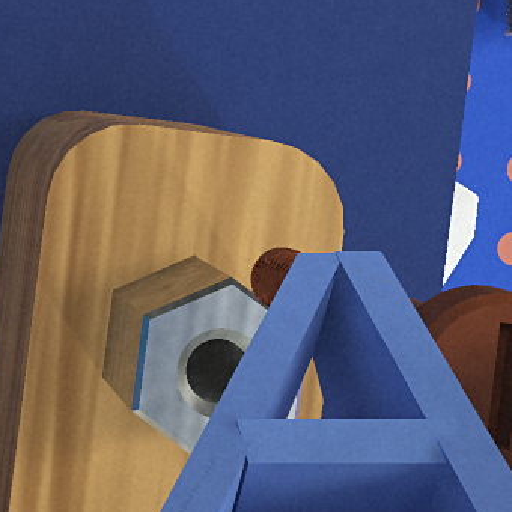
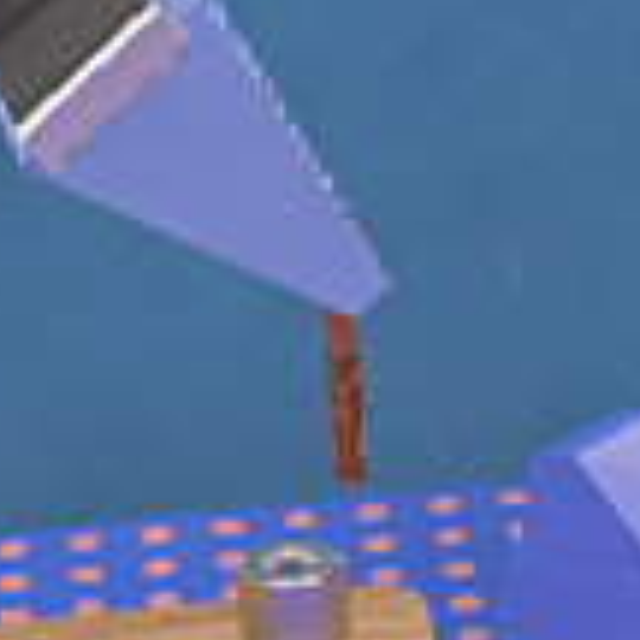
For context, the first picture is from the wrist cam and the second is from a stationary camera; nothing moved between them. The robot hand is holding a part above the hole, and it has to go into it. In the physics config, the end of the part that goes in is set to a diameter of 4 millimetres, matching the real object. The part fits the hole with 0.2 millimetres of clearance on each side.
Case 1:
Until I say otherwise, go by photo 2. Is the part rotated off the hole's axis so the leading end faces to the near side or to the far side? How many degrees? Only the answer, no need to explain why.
Near side, 1°
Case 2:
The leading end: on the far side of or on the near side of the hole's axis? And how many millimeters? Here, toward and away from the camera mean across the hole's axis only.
Far side, 0.3 mm
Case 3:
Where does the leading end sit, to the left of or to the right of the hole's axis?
Right
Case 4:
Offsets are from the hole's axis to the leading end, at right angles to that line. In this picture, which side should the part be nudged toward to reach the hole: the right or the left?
It should be nudged toward the left.
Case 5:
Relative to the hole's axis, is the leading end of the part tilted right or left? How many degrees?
Left, 1°
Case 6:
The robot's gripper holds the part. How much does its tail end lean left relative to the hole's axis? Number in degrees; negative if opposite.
-1
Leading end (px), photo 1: [281, 278]
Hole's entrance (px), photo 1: [221, 373]
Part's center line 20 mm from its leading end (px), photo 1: [405, 337]
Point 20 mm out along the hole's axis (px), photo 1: [321, 454]
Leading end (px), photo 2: [351, 478]
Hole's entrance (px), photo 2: [289, 560]
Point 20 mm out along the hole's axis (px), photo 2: [275, 408]
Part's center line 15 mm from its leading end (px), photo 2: [343, 362]
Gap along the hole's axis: 9.8 mm
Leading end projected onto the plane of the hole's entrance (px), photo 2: [358, 552]
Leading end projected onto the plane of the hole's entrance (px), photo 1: [235, 255]
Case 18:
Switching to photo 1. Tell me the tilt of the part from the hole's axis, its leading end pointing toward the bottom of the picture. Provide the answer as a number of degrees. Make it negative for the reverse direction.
+1
